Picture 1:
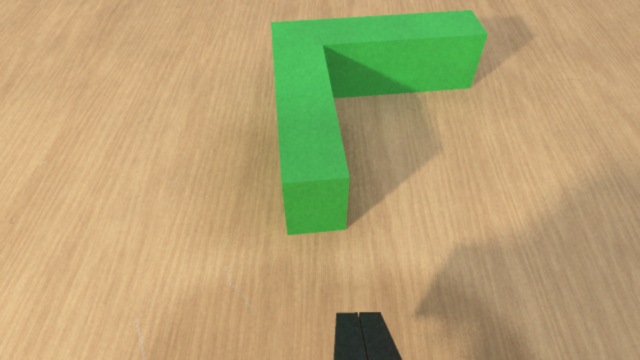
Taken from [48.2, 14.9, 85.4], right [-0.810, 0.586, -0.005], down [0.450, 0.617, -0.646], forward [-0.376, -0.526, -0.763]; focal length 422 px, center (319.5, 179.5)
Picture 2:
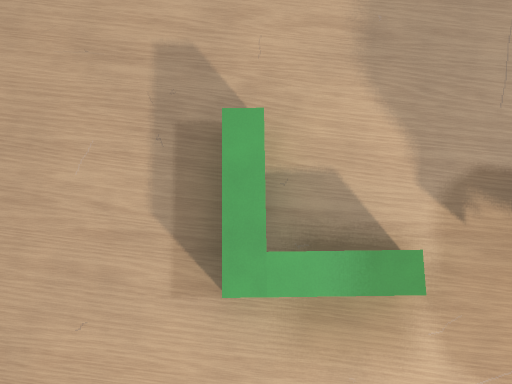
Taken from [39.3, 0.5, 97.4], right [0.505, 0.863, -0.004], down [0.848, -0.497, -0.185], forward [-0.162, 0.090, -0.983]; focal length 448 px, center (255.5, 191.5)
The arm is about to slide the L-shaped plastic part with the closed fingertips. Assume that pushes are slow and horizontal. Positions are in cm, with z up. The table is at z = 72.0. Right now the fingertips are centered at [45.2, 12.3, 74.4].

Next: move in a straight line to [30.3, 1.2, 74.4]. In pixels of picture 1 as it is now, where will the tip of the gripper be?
[444, 1]

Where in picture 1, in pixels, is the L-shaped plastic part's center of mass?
[347, 86]

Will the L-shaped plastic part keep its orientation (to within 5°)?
No

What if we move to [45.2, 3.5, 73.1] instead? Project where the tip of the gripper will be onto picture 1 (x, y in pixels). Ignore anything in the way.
[212, 169]

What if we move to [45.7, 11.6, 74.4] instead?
[325, 329]

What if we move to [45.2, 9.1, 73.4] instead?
[291, 269]

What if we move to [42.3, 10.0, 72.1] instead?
[376, 263]

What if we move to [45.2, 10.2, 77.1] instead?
[307, 226]

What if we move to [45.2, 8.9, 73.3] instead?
[287, 265]

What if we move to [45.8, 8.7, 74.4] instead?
[264, 253]
